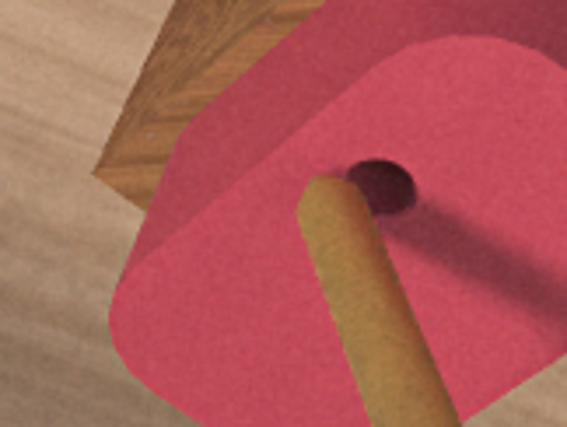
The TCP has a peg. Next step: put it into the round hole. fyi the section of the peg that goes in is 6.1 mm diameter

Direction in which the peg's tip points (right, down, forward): [-0.36, -0.54, 0.76]
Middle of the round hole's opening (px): (379, 189)
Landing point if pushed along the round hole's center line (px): (326, 167)
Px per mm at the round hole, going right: 11.0
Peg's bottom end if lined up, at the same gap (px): (375, 207)
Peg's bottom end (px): (321, 184)
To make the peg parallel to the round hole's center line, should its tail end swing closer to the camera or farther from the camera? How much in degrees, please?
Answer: 6° farther
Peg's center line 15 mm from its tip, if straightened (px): (292, 298)
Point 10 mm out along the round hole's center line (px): (364, 260)
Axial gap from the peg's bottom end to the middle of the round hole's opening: 2.6 mm
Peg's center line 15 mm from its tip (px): (363, 289)
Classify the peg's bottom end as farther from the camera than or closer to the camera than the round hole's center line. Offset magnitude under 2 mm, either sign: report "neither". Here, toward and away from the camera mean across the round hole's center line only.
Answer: neither
